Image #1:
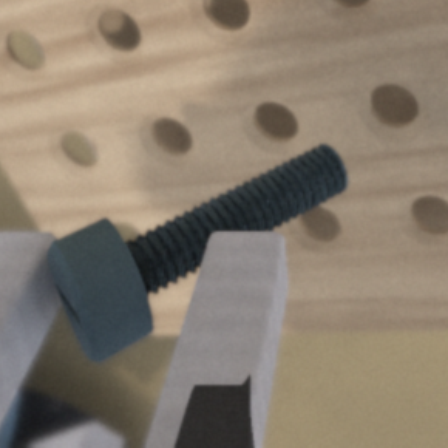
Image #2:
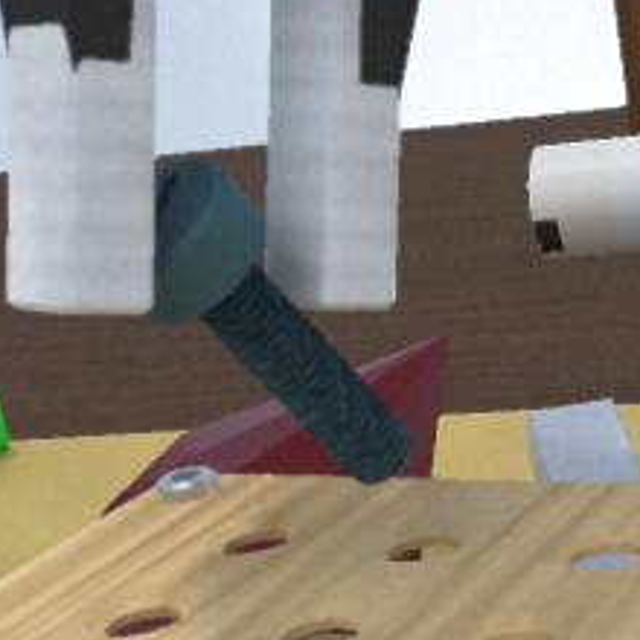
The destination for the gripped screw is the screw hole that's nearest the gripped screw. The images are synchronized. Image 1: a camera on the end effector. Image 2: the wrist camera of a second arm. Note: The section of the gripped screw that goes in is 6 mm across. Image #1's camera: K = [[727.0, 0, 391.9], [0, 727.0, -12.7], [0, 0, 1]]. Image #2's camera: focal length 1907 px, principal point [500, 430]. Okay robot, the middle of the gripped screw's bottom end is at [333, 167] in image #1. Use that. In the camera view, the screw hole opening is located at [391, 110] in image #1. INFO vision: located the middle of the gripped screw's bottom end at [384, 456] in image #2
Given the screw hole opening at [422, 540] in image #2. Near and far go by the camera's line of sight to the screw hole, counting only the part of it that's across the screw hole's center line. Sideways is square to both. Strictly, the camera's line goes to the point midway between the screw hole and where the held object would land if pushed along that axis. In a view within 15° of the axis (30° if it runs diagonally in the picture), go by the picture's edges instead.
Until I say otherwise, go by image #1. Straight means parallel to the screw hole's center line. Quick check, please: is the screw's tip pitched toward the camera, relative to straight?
Yes

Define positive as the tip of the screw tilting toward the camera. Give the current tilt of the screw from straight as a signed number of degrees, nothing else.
16

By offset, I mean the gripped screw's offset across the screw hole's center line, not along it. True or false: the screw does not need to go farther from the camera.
True

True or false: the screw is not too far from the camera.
False

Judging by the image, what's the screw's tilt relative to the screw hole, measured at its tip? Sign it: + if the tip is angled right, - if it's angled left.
32°

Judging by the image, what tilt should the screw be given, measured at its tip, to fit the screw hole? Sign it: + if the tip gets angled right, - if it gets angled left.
-32°
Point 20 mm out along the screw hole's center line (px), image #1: [337, 226]
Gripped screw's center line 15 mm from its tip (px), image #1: [211, 230]
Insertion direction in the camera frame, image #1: [0.26, -0.41, 0.87]
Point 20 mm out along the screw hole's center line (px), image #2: [382, 308]
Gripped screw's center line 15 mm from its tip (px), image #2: [272, 338]
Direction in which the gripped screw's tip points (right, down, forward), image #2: [0.51, 0.59, 0.62]
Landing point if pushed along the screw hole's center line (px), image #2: [403, 563]
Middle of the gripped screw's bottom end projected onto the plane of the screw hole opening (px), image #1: [358, 120]
